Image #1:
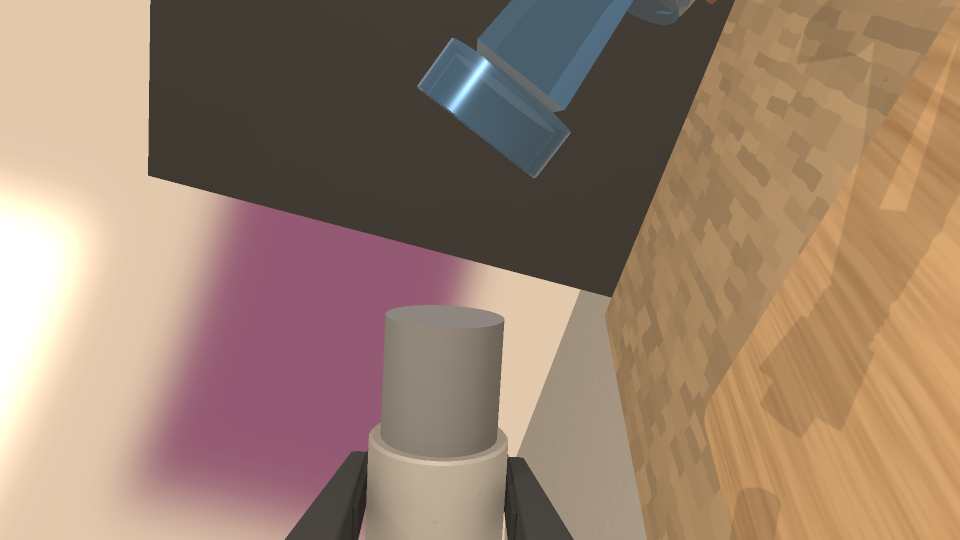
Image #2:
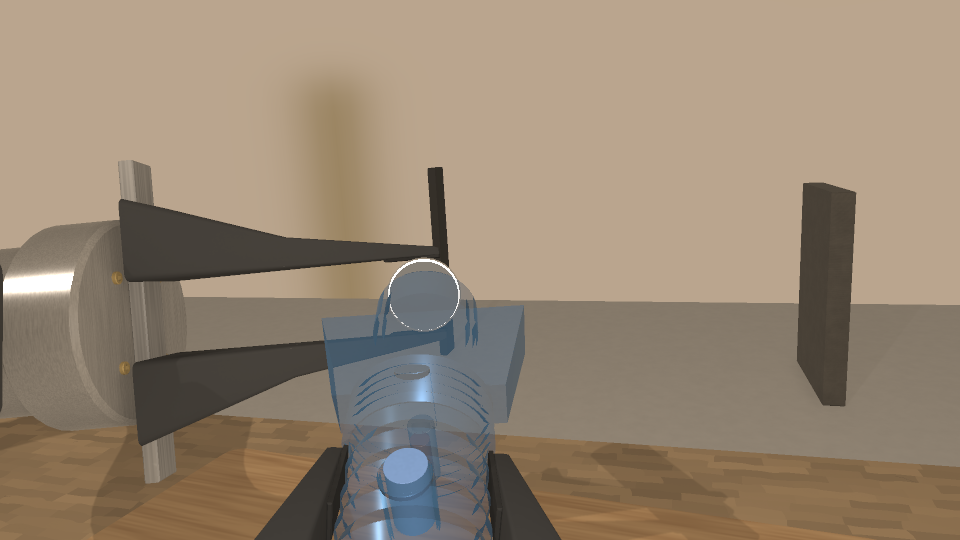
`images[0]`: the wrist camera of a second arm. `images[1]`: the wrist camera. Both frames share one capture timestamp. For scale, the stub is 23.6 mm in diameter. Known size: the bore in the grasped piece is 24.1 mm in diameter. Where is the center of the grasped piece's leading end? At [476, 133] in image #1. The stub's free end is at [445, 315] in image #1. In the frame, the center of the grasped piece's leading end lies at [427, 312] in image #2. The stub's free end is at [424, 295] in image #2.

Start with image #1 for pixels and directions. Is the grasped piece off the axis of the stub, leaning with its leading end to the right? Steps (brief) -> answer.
Leading end at [476, 133]
20 mm back along its center line: [541, 47]
If it were straight, that would be at [482, 26]
The difference has a component of 59.3 px to the right
At about 5.29 px/mm, that's 59.3 / 5.29 = 11.2 mm
Its tail end leans asin(11.2 / 20) = 34° that way, so its leading end points to the left
=> No

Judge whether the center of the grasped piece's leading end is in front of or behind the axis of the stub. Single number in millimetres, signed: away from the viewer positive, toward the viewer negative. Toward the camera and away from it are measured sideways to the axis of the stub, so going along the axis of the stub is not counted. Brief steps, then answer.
Leading end at [476, 133], stub at [445, 315]
Gap along the axis ≈ 35.8 mm
Pushed straight on, it lands at [466, 316]
Its miss has a component of 0.6 px away from the viewer
Scale that way ≈ 0.95 px/mm
Offset = 0.6 / 0.95 = 0.6 mm
=> 0.6

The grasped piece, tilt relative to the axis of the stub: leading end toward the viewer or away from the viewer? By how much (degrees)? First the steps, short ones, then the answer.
If it were straight, the grasped piece would be seen about 95° from end-on
It's seen about 90° from end-on
Its tail end leans 95 - 90 = 5° toward the viewer, so its leading end points away from the viewer
=> Away, 5 degrees

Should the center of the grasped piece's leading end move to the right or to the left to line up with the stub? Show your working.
Leading end at [476, 133], stub at [445, 315]
Gap along the axis ≈ 35.8 mm
Pushed straight on, it lands at [466, 316]
Its miss has a component of 21.2 px to the right
Scale that way ≈ 5.04 px/mm
Offset = 21.2 / 5.04 = 4.2 mm
=> Left
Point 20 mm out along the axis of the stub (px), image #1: [450, 214]
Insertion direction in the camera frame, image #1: [-0.06, 0.99, 0.12]
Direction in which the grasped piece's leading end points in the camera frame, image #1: [-0.61, 0.78, 0.16]
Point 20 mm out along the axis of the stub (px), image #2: [424, 296]
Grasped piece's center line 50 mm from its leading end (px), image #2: [419, 447]
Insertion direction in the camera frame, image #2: [-0.09, 0.02, 1.00]
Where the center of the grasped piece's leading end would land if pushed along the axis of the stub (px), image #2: [426, 307]

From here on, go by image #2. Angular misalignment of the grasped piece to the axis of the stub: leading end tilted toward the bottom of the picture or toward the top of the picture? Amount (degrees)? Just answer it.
Up, 34 degrees

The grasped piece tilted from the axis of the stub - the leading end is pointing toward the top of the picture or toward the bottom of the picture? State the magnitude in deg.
Up, 34 degrees
